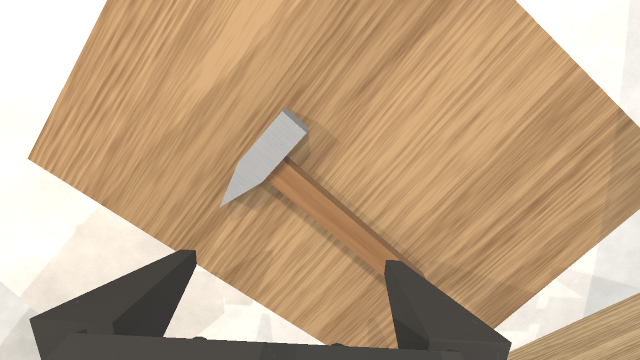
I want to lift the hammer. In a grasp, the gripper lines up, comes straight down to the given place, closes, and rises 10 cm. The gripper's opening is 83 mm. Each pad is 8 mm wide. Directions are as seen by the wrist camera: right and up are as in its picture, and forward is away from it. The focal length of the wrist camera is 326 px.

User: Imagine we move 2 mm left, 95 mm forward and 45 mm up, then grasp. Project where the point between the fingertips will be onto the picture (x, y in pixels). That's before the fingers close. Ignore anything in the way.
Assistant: [299, 168]

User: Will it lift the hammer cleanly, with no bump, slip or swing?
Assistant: No

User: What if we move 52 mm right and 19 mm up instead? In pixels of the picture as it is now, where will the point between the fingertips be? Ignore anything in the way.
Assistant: [409, 219]

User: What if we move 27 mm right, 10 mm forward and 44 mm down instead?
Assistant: [349, 350]

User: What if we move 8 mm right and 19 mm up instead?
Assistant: [309, 218]

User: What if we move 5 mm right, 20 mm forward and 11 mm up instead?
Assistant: [305, 230]

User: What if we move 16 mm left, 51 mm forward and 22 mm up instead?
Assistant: [271, 203]

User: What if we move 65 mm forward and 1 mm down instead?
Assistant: [299, 237]

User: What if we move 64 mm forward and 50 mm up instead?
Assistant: [299, 158]

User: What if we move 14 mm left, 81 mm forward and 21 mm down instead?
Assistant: [280, 263]
